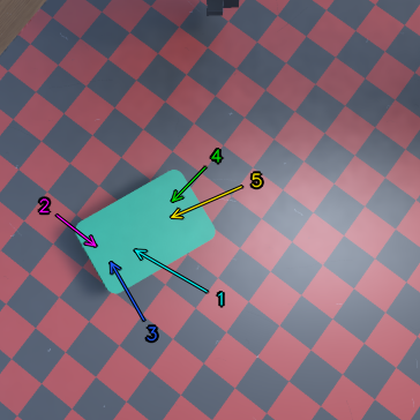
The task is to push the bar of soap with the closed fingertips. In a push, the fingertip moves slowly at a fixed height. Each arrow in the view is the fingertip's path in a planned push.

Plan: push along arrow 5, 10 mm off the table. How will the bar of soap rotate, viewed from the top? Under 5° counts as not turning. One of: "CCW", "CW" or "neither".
neither
